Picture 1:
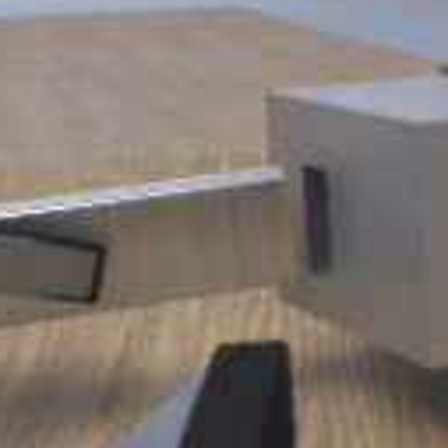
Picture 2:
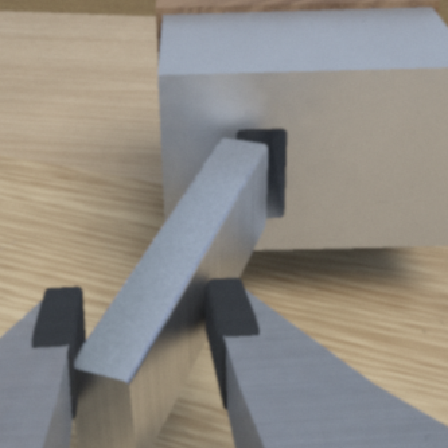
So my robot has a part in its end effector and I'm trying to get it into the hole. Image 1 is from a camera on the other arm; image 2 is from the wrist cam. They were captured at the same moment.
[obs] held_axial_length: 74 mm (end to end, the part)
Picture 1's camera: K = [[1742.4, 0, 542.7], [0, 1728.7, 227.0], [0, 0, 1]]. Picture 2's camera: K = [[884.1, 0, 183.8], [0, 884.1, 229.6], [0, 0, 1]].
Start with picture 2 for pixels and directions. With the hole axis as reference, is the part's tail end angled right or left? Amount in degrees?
Left, 21°
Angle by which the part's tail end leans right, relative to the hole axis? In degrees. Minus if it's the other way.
-21
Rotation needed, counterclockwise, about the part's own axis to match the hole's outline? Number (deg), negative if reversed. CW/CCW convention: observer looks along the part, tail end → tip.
1
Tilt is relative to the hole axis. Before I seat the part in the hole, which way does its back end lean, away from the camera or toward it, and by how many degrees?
Away from the camera, by 2 degrees.
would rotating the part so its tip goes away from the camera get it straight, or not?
yes
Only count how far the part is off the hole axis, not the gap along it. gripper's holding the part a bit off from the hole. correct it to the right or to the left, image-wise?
to the right
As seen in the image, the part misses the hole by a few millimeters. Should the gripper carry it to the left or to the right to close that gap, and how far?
To the right, 4.1 mm
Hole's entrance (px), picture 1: (317, 223)
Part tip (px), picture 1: (290, 223)
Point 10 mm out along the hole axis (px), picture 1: (270, 229)
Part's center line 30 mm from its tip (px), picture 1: (137, 245)
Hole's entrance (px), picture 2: (261, 175)
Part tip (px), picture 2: (243, 184)
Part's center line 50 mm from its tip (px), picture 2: (159, 327)
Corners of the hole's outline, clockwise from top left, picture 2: (236, 129), (287, 128), (284, 218), (236, 219)
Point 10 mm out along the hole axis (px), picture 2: (264, 196)
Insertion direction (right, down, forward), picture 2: [0.01, -0.51, 0.86]
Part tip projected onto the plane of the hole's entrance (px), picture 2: (242, 176)
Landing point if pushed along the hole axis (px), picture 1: (308, 220)
